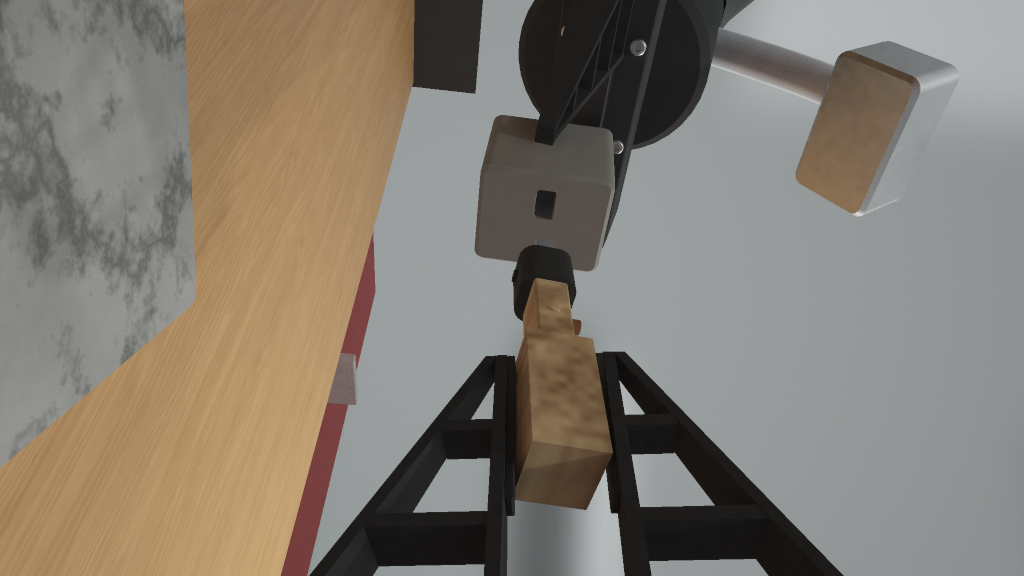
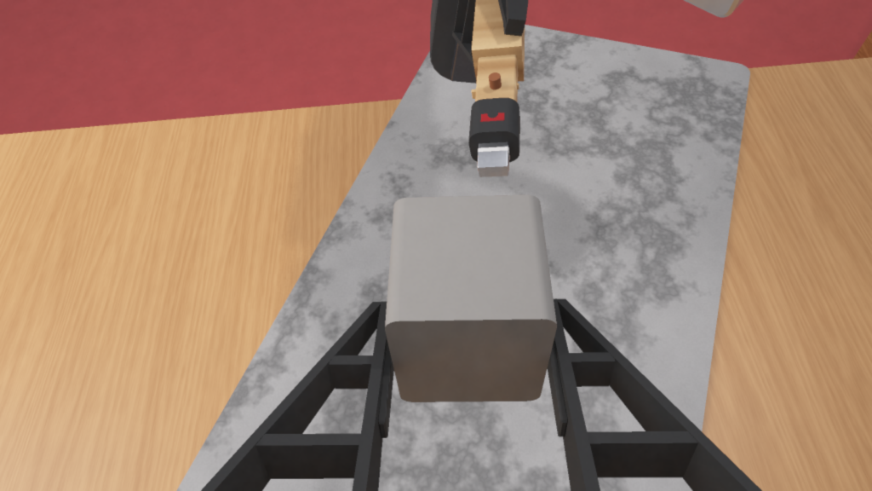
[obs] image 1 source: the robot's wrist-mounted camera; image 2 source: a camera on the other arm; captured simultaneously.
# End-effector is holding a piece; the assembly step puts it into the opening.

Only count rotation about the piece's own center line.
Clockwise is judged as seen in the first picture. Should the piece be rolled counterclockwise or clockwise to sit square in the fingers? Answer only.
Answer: counterclockwise

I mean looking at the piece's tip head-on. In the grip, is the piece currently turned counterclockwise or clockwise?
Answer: counterclockwise

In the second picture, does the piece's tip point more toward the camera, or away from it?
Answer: toward
